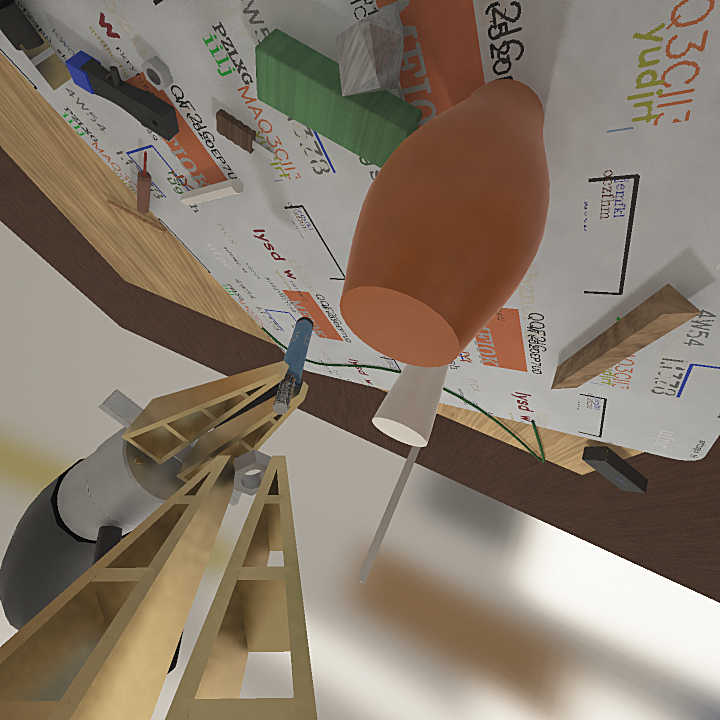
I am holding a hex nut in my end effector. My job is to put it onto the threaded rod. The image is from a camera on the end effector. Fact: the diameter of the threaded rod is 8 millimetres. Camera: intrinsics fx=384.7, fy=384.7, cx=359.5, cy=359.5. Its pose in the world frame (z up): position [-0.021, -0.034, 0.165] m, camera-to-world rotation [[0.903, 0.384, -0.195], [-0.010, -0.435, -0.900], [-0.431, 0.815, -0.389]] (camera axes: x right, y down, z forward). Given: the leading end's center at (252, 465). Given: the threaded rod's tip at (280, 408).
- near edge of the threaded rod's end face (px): (282, 402)
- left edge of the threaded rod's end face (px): (272, 406)
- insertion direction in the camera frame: [-0.02, -0.46, 0.89]
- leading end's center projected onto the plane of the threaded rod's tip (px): (279, 382)
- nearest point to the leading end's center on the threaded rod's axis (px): (253, 497)
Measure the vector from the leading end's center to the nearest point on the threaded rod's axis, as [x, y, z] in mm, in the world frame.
[2.7, -12.3, 9.1]
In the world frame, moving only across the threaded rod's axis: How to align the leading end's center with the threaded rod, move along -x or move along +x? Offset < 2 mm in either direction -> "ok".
+x
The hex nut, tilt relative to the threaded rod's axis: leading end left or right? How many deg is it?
18 degrees left
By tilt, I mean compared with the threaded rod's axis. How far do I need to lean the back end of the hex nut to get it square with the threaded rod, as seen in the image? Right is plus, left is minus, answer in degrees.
-18°
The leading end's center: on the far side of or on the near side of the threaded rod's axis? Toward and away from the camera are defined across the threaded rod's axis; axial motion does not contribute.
near side
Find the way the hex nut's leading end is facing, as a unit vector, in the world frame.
[-0.63, -0.55, -0.54]
